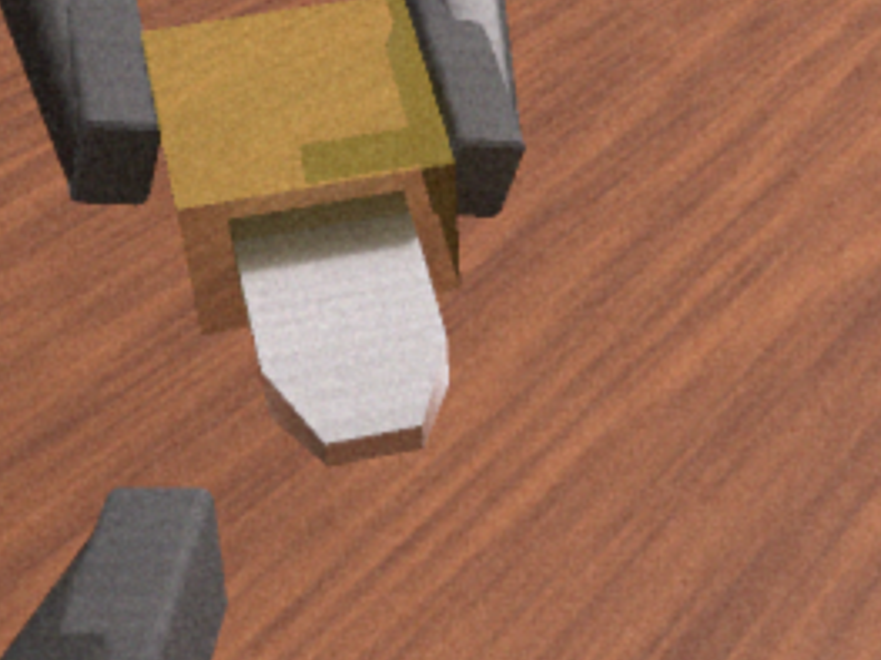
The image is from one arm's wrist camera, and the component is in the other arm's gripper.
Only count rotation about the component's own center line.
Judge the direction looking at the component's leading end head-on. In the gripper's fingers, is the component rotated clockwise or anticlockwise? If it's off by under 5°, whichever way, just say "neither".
anticlockwise
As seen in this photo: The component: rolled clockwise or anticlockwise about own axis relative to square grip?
anticlockwise
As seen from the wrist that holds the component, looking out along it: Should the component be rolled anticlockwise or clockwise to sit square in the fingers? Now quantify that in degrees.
17° anticlockwise
